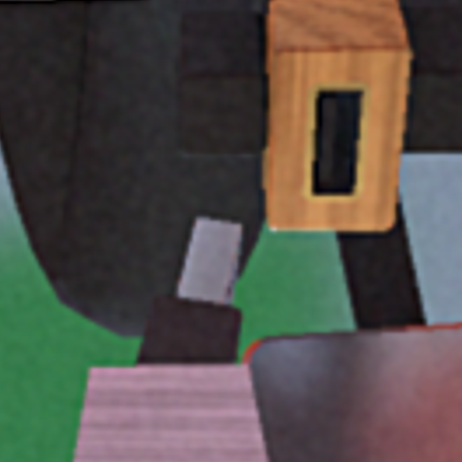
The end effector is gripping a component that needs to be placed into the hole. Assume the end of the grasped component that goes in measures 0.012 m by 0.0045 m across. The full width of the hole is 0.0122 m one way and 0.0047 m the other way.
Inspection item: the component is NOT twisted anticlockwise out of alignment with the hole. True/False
True
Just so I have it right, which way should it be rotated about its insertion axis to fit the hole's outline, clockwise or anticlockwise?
Anticlockwise
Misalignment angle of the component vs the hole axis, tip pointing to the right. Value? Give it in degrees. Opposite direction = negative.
11
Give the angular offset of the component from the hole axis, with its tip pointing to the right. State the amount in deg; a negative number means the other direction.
11
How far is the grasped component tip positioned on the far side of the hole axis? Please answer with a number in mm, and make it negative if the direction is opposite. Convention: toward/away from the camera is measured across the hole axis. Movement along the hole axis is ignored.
5
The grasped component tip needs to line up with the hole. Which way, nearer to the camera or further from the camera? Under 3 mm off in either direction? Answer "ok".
Nearer
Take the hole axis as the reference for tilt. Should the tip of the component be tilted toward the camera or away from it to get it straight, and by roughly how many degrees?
Away from the camera, 10°
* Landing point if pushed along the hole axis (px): [214, 198]
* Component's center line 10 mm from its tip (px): [197, 335]
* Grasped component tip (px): [215, 264]
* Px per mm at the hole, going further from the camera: 8.6
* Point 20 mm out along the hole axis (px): [351, 245]
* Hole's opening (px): [336, 143]
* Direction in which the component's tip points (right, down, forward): [0.23, -0.75, 0.62]
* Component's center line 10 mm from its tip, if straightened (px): [216, 320]
